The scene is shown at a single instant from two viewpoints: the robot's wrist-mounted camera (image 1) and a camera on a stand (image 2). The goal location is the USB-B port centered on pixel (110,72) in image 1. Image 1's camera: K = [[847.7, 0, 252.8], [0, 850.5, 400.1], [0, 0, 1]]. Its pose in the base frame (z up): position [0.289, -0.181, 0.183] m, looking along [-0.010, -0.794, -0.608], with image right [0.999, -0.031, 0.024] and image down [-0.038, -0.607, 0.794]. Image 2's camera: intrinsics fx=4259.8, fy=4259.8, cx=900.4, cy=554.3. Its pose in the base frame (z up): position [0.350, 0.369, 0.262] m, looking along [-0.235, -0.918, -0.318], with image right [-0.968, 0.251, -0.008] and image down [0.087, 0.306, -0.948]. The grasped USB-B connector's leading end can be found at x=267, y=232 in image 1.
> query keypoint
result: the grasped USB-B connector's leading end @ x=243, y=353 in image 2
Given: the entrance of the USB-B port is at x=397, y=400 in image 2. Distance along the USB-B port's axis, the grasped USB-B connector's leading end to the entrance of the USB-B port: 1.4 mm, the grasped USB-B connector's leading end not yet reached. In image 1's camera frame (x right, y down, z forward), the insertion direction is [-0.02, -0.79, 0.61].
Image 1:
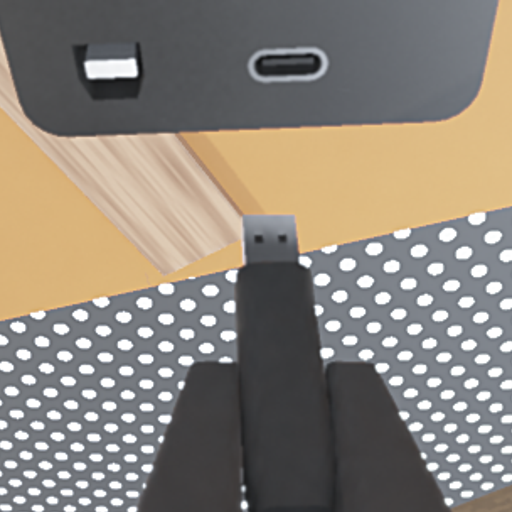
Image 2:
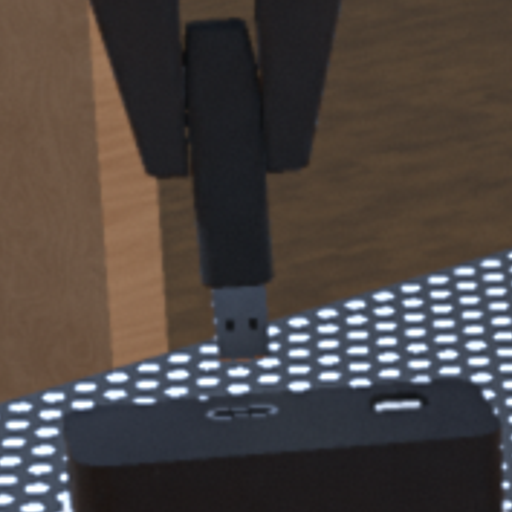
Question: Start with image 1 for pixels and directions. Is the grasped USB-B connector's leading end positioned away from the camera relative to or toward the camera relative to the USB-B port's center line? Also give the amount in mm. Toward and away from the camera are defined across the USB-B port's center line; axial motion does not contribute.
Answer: 25 mm away
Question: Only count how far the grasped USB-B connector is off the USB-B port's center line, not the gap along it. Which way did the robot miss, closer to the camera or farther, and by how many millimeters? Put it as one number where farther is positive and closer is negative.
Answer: +25 mm
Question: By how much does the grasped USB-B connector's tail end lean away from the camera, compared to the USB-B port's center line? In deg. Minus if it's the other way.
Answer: -1
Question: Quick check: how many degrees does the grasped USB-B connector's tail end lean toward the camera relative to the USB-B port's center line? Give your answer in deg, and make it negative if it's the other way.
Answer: 1
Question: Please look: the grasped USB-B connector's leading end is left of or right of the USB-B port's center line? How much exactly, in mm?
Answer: 23 mm right
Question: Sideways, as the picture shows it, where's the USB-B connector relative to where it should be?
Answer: Too far right
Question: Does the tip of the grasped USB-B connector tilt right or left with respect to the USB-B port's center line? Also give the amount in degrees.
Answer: 1° left
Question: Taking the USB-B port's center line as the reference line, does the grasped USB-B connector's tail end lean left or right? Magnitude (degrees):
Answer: 1° right
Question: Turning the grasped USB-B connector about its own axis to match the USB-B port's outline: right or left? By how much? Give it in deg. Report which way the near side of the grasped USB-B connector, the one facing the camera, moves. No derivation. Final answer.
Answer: 4° left
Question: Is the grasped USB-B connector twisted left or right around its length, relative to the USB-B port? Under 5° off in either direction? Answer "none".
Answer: none
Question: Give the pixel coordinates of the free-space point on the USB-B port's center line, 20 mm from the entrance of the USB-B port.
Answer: x=97, y=168
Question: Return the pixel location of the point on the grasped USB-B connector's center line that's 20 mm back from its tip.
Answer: x=275, y=327
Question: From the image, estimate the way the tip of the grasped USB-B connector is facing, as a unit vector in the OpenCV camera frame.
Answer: [-0.05, -0.79, 0.62]
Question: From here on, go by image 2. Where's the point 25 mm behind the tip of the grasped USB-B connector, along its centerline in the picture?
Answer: x=230, y=196
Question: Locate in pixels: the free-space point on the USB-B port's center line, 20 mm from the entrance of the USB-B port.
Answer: x=391, y=270
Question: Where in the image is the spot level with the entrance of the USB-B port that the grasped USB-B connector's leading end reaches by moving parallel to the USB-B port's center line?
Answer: x=244, y=362
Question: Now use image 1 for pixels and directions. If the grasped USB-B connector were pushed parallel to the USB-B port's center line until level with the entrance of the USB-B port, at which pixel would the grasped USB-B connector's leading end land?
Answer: x=267, y=225
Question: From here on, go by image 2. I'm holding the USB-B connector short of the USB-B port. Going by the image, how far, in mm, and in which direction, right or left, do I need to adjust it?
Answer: 23 mm, right
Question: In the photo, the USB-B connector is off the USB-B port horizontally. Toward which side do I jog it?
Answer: The right side
